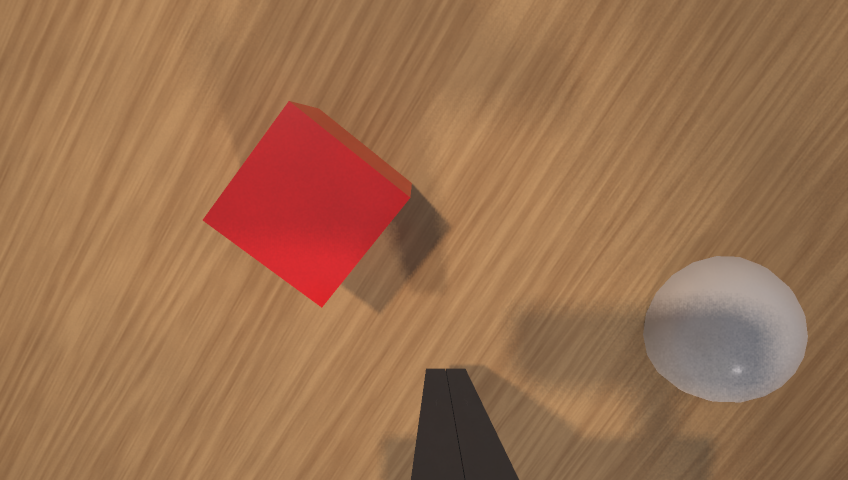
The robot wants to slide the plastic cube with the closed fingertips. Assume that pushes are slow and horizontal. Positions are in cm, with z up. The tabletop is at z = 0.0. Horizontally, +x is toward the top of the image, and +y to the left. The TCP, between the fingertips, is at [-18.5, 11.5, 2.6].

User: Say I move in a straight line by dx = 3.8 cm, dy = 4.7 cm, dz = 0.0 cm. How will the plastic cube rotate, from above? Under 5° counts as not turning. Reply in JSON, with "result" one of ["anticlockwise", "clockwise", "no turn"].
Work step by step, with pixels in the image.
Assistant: The push goes from [445, 375] to [300, 268].
In the image, it goes mostly left.
The center of mass is at [320, 199].
The push's line passes below the center of mass.
Pushing left, below the center of mass, turns it clockwise.
Answer: {"result": "clockwise"}

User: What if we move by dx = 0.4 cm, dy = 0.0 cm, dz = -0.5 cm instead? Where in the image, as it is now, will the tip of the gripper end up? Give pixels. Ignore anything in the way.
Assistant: [444, 358]

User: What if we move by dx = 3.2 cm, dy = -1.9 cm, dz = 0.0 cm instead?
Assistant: [506, 284]
